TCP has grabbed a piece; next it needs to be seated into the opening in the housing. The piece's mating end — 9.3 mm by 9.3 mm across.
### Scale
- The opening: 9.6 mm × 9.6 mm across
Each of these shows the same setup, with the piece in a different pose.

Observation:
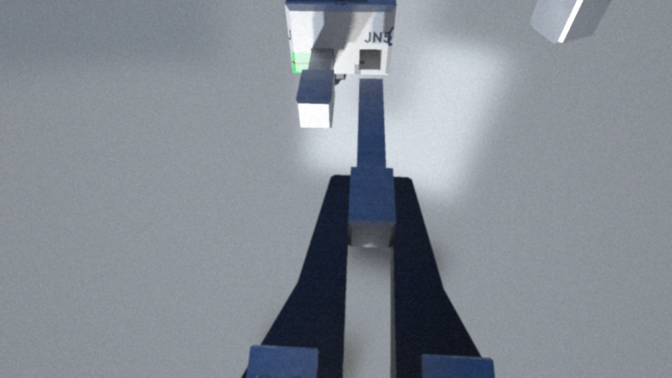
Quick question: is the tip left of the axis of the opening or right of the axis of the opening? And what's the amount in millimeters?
0.0 mm

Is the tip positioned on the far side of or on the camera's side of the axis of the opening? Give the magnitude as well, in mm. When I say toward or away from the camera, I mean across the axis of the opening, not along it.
0.0 mm

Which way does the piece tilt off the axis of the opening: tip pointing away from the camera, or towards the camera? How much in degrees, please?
0°
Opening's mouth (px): [370, 59]
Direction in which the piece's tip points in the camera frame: [0.06, -0.77, 0.64]

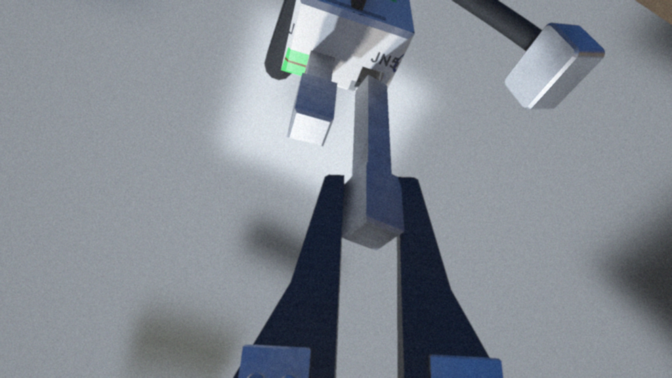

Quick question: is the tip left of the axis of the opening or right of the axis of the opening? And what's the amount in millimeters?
Right, 0.6 mm

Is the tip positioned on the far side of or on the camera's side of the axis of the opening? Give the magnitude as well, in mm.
Far side, 1.5 mm

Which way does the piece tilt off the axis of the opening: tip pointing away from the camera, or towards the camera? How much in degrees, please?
Towards, 1°
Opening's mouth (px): [369, 80]
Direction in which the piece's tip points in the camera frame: [0.06, -0.77, 0.64]

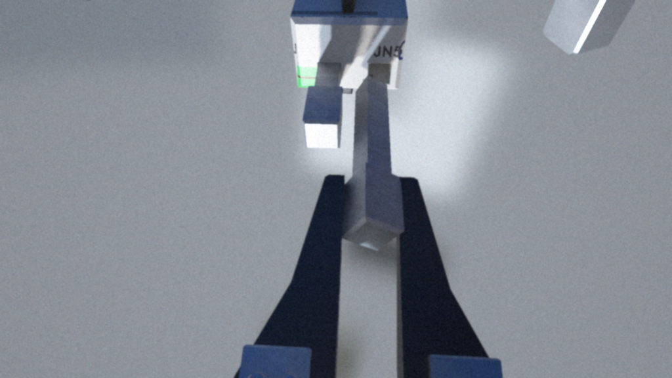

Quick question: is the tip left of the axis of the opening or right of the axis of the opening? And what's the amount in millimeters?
Left, 3.5 mm

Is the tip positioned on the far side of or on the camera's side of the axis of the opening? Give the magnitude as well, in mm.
Far side, 0.1 mm

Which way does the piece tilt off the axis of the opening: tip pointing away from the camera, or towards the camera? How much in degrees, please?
0°
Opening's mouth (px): [379, 74]
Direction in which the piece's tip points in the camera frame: [0.06, -0.77, 0.64]

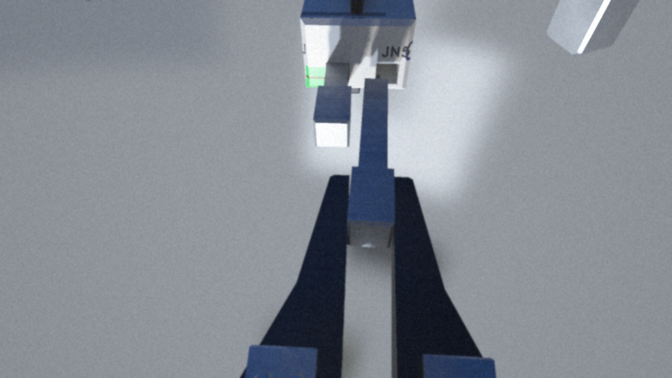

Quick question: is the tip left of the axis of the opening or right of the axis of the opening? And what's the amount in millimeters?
Left, 4.9 mm

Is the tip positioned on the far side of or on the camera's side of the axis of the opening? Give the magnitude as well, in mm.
Camera's side, 1.7 mm
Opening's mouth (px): [387, 74]
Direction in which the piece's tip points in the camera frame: [0.09, -0.77, 0.63]

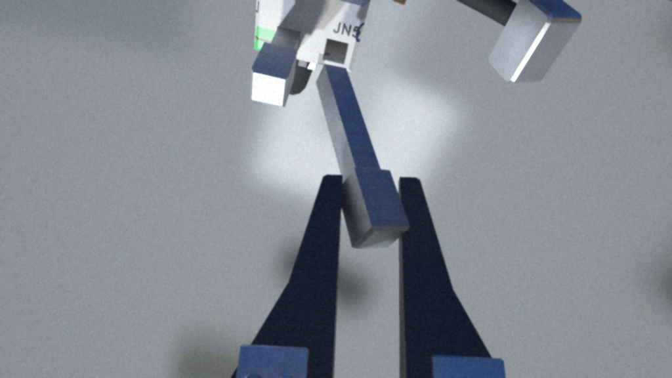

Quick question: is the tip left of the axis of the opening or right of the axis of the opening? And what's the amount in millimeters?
Left, 0.3 mm

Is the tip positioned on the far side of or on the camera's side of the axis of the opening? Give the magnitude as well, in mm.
Camera's side, 1.6 mm

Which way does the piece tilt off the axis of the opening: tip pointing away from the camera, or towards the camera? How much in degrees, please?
Towards, 9°
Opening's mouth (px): [335, 51]
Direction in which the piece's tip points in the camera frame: [-0.22, -0.84, 0.50]

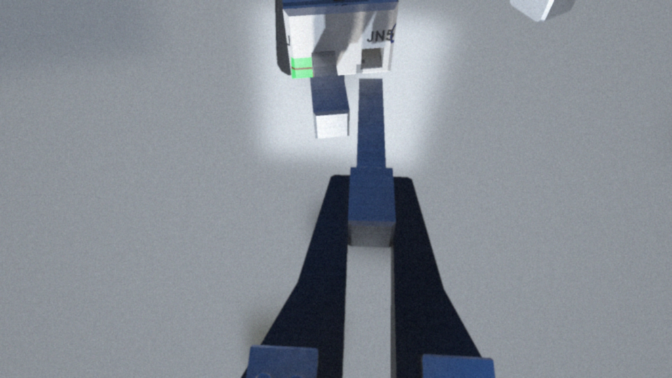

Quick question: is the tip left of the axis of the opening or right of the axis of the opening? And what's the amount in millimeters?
Left, 3.9 mm

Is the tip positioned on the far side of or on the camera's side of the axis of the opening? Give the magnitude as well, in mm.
Far side, 0.6 mm

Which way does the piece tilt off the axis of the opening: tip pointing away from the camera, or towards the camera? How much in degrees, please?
Away, 5°
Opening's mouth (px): [372, 58]
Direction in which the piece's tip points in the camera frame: [0.06, -0.77, 0.64]

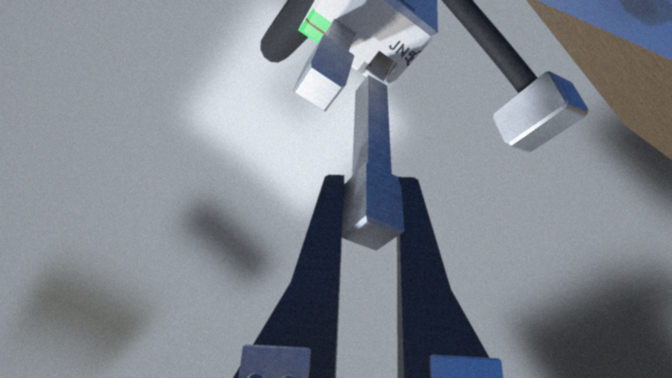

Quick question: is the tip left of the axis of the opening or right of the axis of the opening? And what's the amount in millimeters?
Left, 2.5 mm

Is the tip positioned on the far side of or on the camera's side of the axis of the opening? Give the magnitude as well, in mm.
Far side, 5.6 mm

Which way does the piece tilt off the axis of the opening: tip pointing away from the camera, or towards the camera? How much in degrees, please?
Towards, 3°
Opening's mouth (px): [381, 66]
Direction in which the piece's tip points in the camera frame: [0.06, -0.77, 0.64]

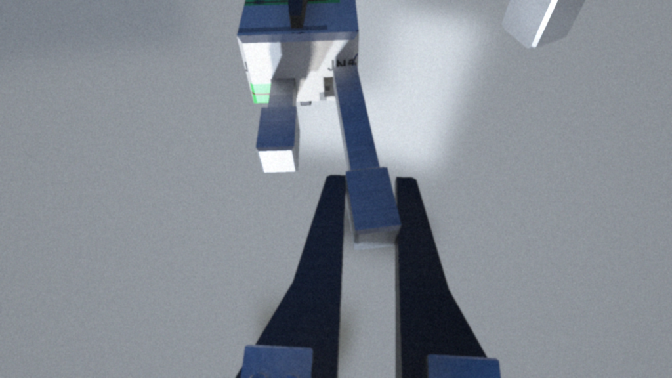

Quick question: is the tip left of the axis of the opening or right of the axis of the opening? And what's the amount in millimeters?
Right, 3.8 mm

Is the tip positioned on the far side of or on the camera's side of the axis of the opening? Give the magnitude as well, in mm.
Camera's side, 7.1 mm

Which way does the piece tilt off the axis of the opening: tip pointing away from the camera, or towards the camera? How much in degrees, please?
Towards, 4°
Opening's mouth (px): [335, 86]
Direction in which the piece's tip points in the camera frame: [-0.12, -0.84, 0.53]
